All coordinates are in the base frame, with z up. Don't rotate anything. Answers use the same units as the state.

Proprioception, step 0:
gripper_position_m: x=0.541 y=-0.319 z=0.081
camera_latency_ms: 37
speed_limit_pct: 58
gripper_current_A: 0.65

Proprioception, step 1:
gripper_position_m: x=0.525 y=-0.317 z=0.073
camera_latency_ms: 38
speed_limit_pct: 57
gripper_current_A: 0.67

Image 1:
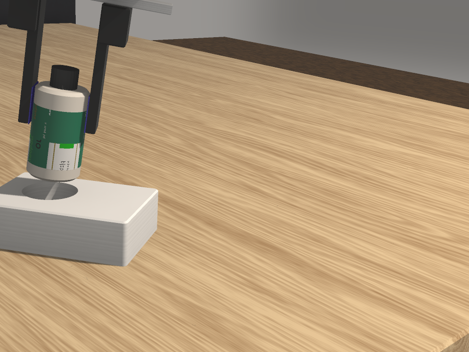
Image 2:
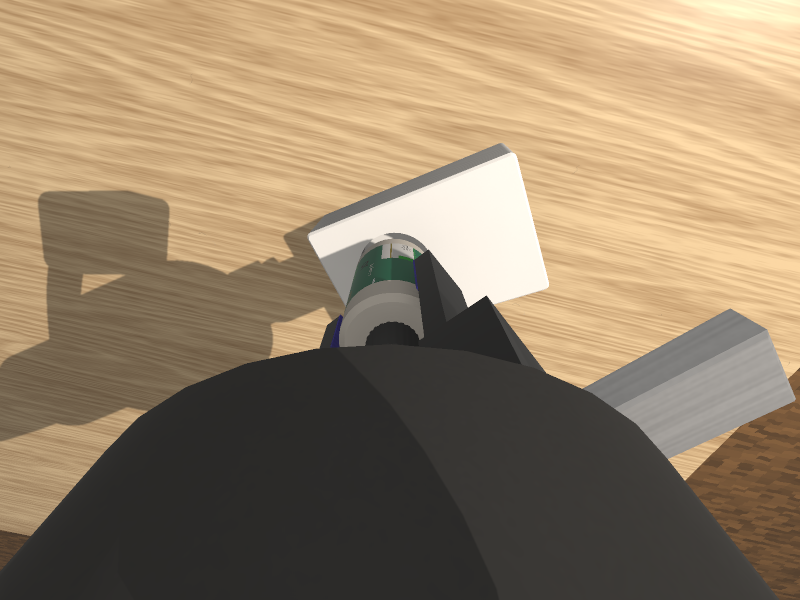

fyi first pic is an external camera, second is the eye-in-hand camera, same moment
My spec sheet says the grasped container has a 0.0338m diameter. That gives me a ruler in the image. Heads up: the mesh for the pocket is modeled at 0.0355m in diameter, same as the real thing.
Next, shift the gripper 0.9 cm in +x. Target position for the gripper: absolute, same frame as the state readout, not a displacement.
x=0.534 y=-0.317 z=0.073
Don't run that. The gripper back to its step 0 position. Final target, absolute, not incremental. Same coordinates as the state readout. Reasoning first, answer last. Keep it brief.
Now at x=0.525 y=-0.317 z=0.073
Move by x=0.016 y=-0.002 z=0.008
x: 0.525 + 0.016 = 0.541
y: -0.317 - 0.002 = -0.319
z: 0.073 + 0.008 = 0.081
=> x=0.541 y=-0.319 z=0.081
